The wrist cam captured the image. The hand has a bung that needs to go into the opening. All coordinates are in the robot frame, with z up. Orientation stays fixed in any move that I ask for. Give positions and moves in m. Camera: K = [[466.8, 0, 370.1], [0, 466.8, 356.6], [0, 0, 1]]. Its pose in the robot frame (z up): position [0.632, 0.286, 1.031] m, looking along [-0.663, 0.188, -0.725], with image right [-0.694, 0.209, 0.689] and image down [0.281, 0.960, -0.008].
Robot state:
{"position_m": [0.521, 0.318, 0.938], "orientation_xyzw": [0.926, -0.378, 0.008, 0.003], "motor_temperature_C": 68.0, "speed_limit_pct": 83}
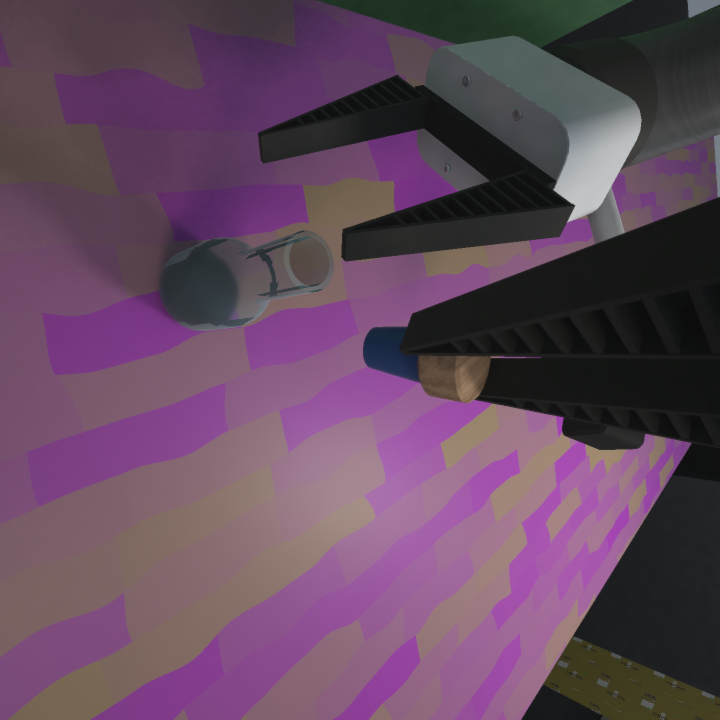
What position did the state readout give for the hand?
[0.521, 0.318, 0.938]
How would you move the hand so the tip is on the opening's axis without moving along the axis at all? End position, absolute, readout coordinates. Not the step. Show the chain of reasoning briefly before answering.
Now at [0.521, 0.318, 0.938]
Move by [-0.004, -0.033, 0.000]
x: 0.521 - 0.004 = 0.517
y: 0.318 - 0.033 = 0.285
z: 0.938 + 0.000 = 0.938
=> [0.517, 0.285, 0.938]
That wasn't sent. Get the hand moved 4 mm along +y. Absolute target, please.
[0.521, 0.322, 0.938]
